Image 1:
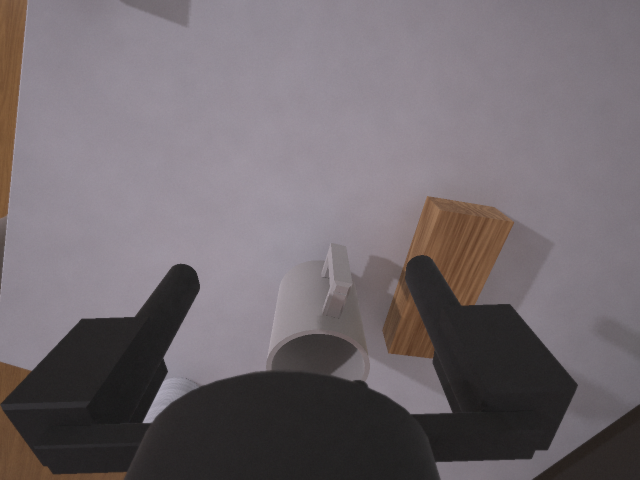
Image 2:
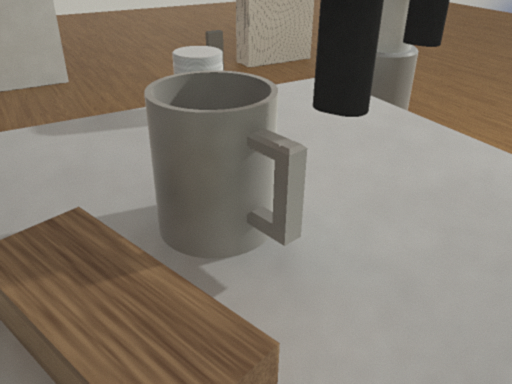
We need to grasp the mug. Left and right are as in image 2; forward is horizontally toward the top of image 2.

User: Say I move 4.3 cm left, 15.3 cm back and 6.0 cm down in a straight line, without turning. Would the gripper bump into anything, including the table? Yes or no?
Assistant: No
